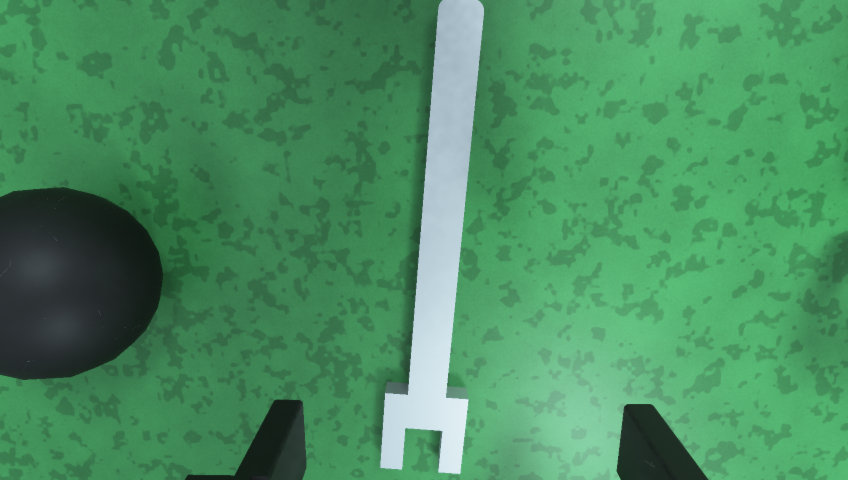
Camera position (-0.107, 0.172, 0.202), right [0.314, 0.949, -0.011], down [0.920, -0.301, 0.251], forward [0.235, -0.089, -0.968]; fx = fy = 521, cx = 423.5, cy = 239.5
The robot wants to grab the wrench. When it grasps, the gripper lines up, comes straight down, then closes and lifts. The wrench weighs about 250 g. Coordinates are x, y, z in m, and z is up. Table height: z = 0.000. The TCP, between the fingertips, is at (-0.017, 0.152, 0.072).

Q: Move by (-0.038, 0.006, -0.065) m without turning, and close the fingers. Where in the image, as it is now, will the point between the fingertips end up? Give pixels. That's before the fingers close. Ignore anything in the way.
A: (436, 248)

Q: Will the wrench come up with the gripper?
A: Yes.

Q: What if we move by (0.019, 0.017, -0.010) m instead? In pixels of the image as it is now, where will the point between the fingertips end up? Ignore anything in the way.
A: (531, 452)

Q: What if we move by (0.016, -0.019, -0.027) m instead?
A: (419, 442)

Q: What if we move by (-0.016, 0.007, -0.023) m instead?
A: (464, 346)
